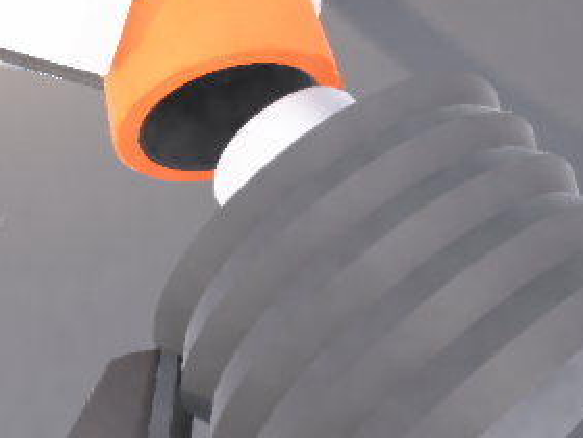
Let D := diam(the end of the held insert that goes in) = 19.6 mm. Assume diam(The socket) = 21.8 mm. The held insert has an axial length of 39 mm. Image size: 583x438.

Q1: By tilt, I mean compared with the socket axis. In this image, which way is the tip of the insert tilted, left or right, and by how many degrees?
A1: Left, 16 degrees
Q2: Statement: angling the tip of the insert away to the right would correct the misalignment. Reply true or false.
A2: true
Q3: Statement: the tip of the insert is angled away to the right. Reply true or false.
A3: false
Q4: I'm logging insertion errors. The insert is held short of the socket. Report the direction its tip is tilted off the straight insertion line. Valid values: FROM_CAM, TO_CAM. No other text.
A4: FROM_CAM
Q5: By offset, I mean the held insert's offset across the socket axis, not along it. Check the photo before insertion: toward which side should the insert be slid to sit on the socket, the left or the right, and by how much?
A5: The left, 5 mm
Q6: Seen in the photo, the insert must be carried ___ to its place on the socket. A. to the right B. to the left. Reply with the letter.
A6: B
